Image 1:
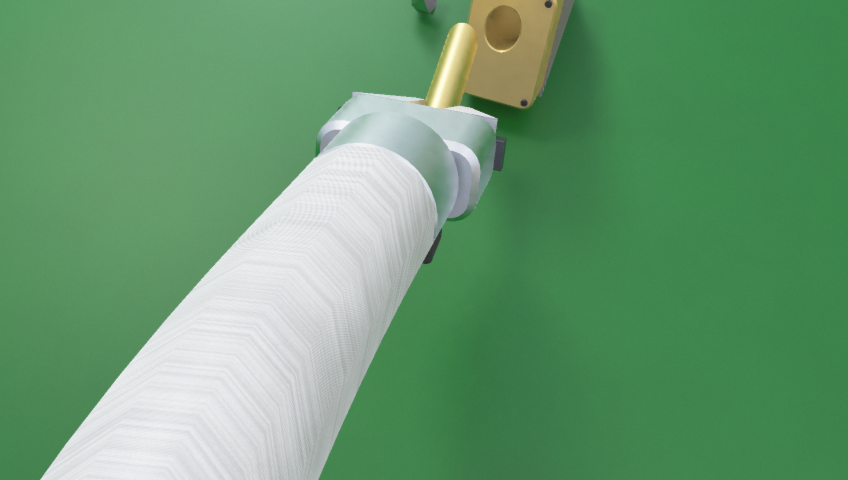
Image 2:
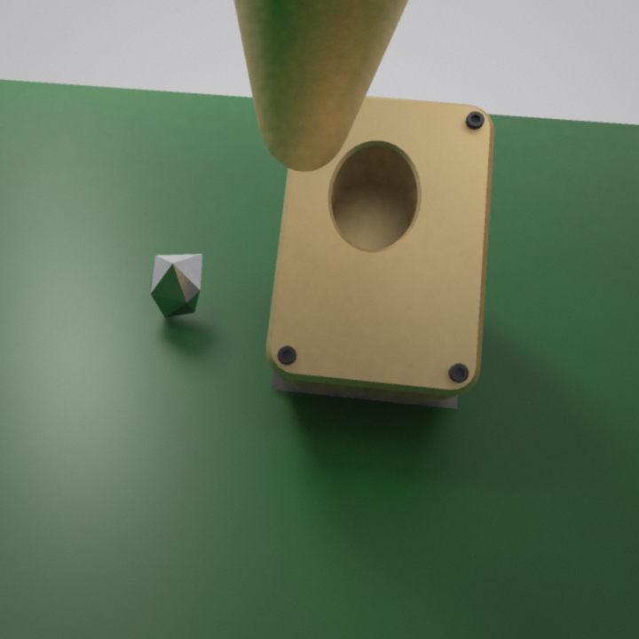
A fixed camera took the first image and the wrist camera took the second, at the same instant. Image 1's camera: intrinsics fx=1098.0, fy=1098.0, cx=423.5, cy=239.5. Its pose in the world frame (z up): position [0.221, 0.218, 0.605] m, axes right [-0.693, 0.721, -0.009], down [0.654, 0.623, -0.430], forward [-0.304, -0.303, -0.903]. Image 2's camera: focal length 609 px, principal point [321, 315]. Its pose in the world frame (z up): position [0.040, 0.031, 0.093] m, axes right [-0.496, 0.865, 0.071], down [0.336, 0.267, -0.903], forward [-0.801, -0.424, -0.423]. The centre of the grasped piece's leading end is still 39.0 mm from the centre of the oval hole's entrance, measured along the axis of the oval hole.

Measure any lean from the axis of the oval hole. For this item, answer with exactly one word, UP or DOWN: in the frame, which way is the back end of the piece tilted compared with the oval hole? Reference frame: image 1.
DOWN

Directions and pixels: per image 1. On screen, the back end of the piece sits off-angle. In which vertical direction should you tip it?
Up

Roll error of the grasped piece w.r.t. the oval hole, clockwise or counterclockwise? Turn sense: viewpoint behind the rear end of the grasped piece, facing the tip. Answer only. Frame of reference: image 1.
Counterclockwise

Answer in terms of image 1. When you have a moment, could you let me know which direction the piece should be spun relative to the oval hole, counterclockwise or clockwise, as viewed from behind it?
Clockwise

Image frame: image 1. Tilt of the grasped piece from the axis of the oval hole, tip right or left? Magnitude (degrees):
Left, 3 degrees

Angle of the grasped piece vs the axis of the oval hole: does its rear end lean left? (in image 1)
No

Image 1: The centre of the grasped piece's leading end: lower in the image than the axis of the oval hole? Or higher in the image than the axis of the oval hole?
Higher

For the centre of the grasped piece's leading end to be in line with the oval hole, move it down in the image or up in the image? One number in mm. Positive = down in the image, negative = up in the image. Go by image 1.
+3.6
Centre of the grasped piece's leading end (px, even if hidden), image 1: [462, 40]
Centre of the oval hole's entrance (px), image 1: [502, 28]
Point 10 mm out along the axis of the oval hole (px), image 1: [499, 33]
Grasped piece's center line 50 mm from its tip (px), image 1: [447, 89]
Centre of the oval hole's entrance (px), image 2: [374, 195]
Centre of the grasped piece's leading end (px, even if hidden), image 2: [304, 107]
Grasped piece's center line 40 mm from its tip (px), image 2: [313, 20]
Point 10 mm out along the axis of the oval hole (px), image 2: [377, 179]
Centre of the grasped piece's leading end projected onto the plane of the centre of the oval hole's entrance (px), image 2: [312, 187]
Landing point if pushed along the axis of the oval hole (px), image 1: [477, 21]

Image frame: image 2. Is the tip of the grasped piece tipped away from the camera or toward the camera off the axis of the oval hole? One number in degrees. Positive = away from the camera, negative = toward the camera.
+14

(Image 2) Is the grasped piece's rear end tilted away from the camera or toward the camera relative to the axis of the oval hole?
Toward
